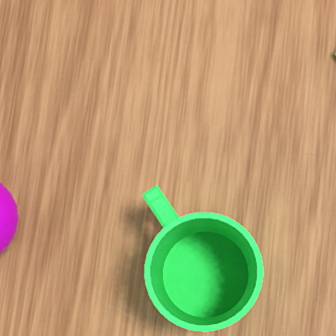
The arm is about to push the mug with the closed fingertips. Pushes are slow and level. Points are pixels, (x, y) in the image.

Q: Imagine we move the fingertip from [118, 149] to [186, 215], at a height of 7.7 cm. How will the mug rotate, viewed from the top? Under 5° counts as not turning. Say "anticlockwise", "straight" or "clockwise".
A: clockwise
